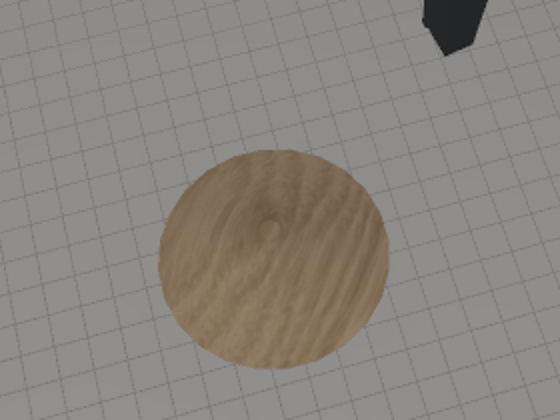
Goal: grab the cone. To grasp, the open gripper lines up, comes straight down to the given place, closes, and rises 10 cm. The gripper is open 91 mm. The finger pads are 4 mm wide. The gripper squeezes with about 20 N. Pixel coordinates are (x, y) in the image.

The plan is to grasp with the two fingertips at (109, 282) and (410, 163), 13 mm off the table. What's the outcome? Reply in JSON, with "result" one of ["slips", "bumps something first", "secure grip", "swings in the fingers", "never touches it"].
{"result": "slips"}
